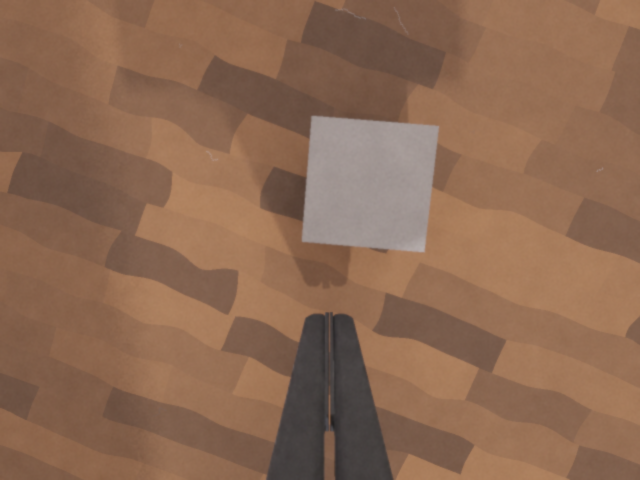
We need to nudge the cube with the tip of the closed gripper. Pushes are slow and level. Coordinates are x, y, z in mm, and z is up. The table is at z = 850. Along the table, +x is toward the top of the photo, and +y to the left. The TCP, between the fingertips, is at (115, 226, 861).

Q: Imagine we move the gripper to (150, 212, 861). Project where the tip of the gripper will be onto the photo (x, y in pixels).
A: (378, 205)

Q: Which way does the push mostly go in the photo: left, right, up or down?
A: up

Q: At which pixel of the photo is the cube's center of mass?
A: (362, 188)

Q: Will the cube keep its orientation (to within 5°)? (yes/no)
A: no
